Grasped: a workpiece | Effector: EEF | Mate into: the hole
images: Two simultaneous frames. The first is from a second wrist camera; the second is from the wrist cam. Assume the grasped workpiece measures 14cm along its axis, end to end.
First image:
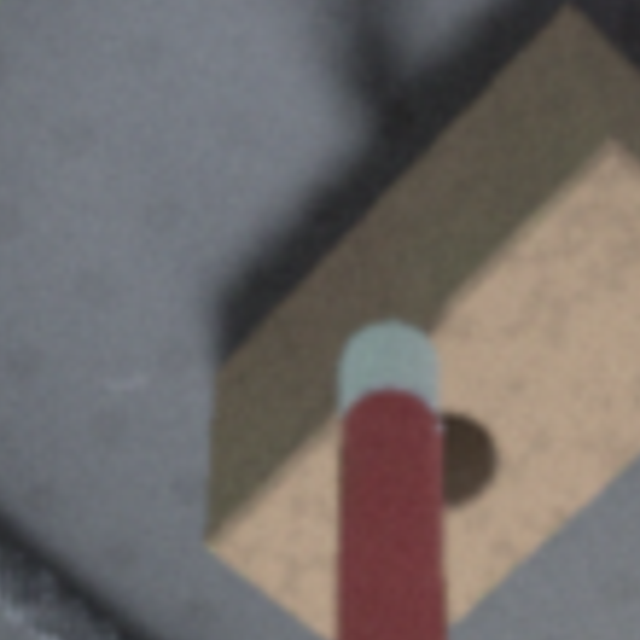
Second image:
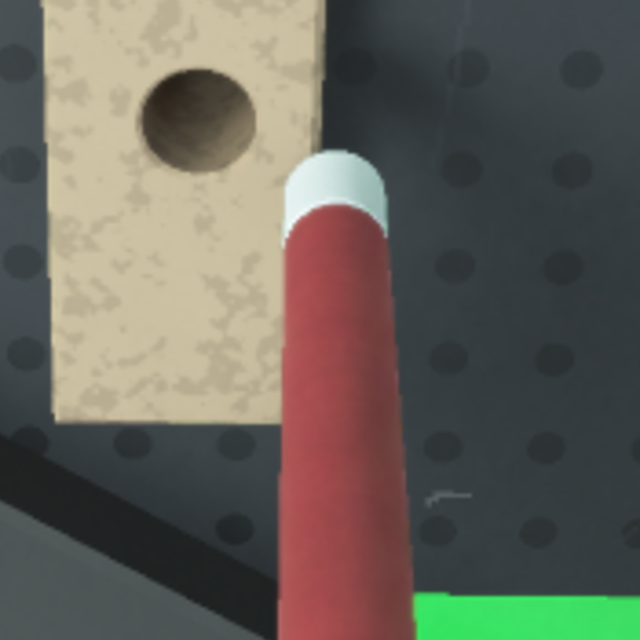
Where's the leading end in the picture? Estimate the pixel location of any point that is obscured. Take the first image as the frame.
(389, 362)
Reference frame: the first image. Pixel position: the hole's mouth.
(444, 462)
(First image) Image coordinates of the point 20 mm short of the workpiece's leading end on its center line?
(390, 465)
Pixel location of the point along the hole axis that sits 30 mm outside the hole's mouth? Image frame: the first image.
(461, 606)
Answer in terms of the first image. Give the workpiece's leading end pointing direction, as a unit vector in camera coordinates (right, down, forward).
[0.05, -0.65, 0.76]
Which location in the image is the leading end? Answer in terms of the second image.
(334, 193)
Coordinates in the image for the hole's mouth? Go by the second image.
(198, 124)
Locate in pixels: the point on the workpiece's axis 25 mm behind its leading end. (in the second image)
(337, 301)
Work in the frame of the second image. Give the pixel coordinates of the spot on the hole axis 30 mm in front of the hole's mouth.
(194, 270)
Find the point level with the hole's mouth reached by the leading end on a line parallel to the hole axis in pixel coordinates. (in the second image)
(333, 177)
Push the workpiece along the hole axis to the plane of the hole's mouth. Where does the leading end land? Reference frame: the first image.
(388, 347)
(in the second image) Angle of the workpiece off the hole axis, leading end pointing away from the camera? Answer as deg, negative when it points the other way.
4
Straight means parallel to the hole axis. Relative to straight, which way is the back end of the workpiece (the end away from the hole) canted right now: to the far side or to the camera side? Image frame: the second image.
Camera side
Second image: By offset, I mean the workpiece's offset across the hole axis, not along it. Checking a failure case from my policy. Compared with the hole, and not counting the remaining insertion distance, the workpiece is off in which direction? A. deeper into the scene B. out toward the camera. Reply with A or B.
A
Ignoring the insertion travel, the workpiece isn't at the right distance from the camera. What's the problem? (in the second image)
It's too far from the camera.
